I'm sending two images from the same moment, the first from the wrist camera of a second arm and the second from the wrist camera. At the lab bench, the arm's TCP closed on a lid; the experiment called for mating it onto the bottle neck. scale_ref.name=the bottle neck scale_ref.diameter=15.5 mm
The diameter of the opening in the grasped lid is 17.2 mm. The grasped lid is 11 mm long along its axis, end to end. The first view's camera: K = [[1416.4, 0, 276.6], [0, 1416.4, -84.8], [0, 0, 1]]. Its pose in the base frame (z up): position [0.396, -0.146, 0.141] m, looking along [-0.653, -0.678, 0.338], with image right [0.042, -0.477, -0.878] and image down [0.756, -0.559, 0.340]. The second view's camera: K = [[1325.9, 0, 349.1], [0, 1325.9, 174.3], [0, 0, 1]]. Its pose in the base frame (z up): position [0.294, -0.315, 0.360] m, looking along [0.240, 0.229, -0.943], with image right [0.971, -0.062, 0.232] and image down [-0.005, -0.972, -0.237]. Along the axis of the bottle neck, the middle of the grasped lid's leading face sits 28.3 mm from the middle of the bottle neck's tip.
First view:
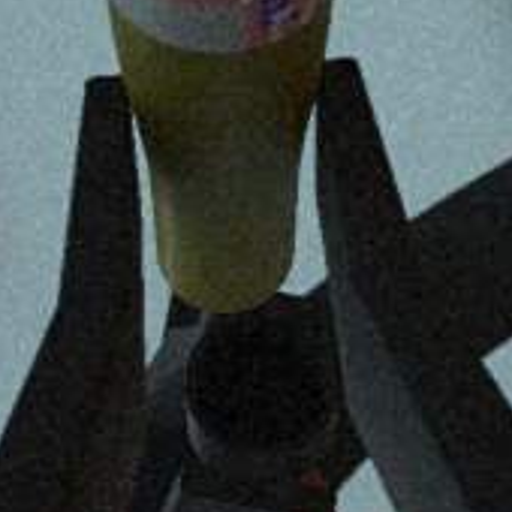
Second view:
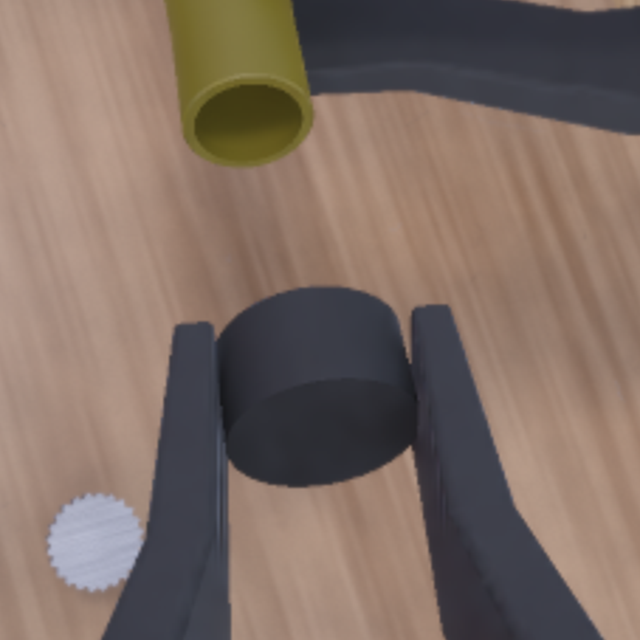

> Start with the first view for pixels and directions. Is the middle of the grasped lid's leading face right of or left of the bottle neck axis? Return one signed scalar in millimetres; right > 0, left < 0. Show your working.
Leading end at [262, 379], bottle neck at [226, 249]
Gap along the axis ≈ 28.3 mm
Pushed straight on, it lands at [264, 276]
Its miss has a component of 38.8 px right
Scale that way ≈ 8.94 px/mm
Offset = 38.8 / 8.94 = 4.3 mm
Final answer: 4.3
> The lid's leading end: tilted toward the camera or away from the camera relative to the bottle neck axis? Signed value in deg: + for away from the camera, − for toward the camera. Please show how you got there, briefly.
Leading end at [262, 379]
10 mm back along its center line: [261, 410]
If it were straight, that would be at [261, 410]
The difference has a component of 0.0 px toward the camera
At about 7.48 px/mm, that's 0.0 / 7.48 = 0.0 mm
Its tail end leans asin(0.0 / 10) = 0° that way
Final answer: 0
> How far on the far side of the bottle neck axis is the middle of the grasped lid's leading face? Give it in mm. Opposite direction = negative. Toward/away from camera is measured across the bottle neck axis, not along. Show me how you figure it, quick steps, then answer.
The first view: leading end at [262, 379], bottle neck at [226, 249]
The second view: leading end at [307, 342], bottle neck at [248, 123]
Let g be the gap along the axis, d the offset away from the first view's camera, and s the offset to the right in the first view
s ≈ 4.3 mm
In the first view it looks 16.1 mm out along the axis: 0.46 g - 0.89 d + 0.03 s = 16.1
In the second view it looks 23.6 mm out along the axis: 0.71 g - 0.14 d + 0.69 s = 23.6
Solving: g = 28.4 mm, d = -3.3 mm
Final answer: -3.3
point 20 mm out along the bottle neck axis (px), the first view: [227, 326]
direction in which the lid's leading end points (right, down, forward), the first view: [0.02, -0.65, -0.76]
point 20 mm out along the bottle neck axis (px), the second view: [270, 256]
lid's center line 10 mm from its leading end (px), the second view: [322, 424]
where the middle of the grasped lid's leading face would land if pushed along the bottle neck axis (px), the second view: [272, 149]
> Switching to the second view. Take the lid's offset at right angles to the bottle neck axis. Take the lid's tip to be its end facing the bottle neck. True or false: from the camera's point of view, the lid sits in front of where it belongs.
False
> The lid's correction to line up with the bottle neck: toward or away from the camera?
Toward
